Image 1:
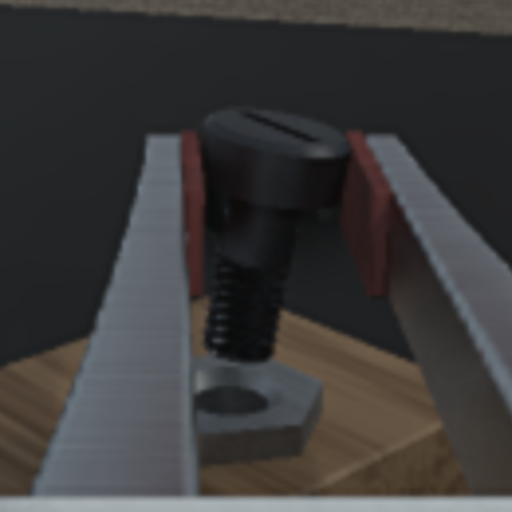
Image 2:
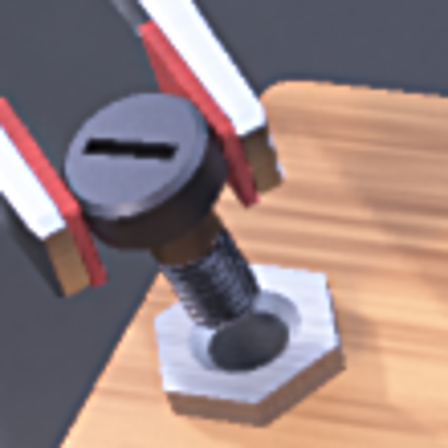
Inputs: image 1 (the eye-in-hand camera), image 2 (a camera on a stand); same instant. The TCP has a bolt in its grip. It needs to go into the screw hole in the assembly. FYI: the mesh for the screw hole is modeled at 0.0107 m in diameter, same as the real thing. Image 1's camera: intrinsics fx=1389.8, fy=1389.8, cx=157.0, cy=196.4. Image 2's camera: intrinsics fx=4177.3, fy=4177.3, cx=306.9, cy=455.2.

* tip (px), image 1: [237, 349]
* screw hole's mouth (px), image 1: [230, 390]
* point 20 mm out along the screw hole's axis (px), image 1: [232, 250]
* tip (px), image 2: [225, 299]
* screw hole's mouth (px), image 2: [244, 331]
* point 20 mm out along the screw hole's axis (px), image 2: [204, 220]
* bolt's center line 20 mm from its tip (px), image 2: [164, 203]
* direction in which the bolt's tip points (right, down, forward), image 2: [0.36, 0.56, 0.75]
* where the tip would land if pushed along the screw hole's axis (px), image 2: [237, 332]
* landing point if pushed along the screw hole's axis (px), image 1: [236, 391]

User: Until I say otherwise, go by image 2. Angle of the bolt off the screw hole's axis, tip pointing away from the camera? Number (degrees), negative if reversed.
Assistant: 3

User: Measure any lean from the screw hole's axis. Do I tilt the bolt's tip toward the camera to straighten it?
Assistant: Yes.

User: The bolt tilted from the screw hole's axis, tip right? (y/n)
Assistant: yes

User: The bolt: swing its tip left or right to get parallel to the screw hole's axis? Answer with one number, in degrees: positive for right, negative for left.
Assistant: -8

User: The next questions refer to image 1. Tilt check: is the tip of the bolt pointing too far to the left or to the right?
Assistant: left

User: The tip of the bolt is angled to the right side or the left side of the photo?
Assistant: It is angled to the left side.
